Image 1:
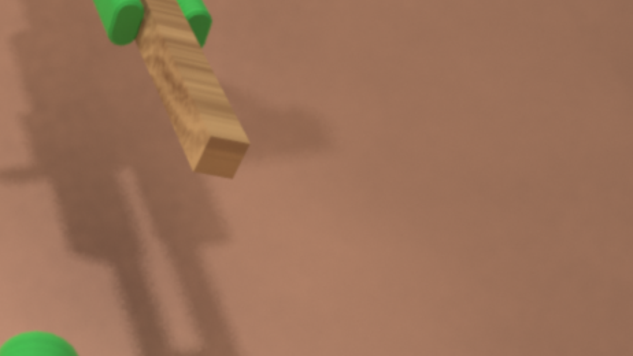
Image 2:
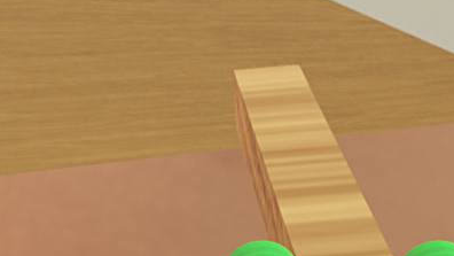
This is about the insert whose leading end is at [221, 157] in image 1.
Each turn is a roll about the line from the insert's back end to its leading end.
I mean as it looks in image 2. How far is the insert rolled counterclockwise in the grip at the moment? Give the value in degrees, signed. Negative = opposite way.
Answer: 5
